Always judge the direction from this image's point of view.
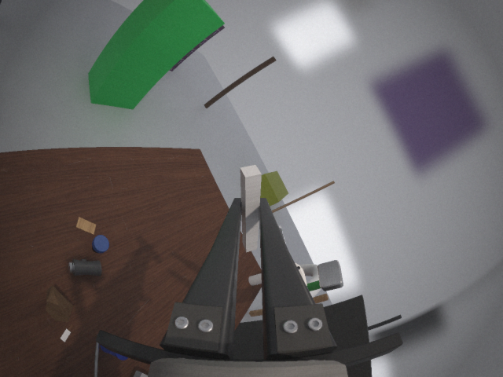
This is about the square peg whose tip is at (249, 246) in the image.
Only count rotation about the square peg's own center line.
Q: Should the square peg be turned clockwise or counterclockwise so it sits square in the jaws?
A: clockwise
